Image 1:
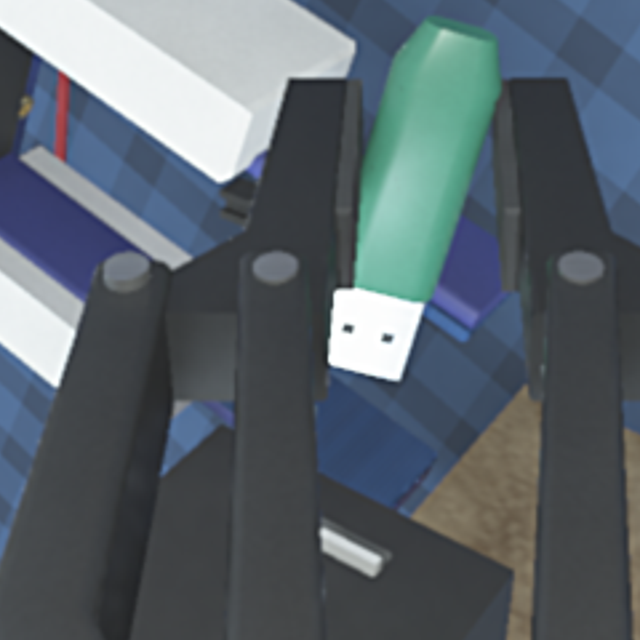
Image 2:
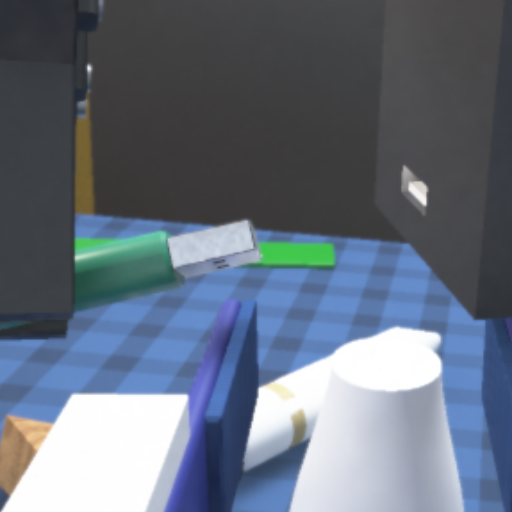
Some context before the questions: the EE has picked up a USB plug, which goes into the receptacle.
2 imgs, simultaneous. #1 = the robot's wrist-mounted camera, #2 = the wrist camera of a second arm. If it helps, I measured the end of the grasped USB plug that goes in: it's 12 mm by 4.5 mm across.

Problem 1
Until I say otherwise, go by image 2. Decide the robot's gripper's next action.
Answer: Tilt the USB plug's back end 10.3° up in the image and 11.0° toward the camera, pivoting on its tip. Roll it 31.2° clockwise, as seen from its back end. Move the USB plug 7 mm up in the image and 1 mm away from the camera. Then push it straight in.
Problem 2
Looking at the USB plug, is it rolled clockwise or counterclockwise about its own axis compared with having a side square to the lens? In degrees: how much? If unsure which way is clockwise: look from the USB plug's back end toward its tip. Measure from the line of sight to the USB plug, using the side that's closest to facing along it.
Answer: counterclockwise, 9.6°
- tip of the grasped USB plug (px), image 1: [356, 361]
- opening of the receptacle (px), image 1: [345, 545]
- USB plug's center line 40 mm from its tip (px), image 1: [442, 89]
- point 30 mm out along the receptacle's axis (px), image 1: [356, 367]
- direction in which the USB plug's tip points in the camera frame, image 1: [-0.28, 0.92, 0.27]
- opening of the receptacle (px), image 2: [413, 189]
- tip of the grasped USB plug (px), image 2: [256, 240]
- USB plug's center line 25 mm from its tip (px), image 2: [86, 279]
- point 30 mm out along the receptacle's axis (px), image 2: [221, 196]
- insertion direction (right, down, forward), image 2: [0.95, -0.04, 0.32]
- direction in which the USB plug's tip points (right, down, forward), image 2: [0.97, -0.22, 0.13]
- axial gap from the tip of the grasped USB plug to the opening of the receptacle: 25 mm
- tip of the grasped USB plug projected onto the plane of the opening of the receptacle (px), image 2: [418, 232]
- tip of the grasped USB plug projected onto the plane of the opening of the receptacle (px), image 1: [347, 508]
